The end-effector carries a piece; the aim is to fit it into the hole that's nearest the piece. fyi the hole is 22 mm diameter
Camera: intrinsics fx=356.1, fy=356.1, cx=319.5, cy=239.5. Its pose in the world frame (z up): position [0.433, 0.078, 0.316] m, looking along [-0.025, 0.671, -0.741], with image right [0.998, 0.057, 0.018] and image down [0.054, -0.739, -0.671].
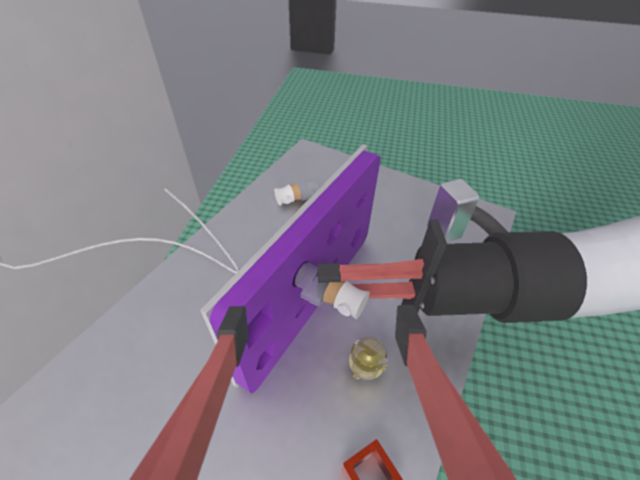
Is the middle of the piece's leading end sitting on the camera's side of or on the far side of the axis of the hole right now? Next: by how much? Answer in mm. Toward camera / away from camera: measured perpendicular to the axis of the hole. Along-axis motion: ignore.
Hard to tell from this view: probably between 8.0 mm to the camera's side and 3.0 mm to the far side. I'd look again from closer, or from another side.
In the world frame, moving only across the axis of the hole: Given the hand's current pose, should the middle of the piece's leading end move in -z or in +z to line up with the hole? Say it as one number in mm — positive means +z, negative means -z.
-0.2
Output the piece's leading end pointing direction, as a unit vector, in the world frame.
[-0.88, 0.48, 0.00]
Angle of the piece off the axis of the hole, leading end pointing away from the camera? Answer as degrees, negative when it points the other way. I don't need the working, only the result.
0
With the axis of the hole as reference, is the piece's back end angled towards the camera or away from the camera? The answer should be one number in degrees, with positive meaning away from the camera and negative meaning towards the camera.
0
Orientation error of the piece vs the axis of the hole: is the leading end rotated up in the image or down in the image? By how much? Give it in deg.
0°
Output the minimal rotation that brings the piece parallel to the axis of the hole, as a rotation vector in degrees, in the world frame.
[0, 0, 0]
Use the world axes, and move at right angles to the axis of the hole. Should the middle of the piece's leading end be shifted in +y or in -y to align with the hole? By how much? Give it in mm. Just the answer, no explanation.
-y, 0.7 mm
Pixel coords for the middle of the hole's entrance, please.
(300, 274)
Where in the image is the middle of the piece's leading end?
(302, 273)
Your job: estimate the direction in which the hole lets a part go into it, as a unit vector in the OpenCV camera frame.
[-0.85, -0.40, 0.34]
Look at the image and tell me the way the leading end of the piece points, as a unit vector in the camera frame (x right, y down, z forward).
[-0.85, -0.40, 0.34]
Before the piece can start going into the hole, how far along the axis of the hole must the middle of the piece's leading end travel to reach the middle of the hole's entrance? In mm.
0.9 mm
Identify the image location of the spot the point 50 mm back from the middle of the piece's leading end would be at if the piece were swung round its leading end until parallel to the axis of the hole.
(357, 302)
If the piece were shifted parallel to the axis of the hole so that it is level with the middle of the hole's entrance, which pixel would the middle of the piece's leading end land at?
(301, 273)
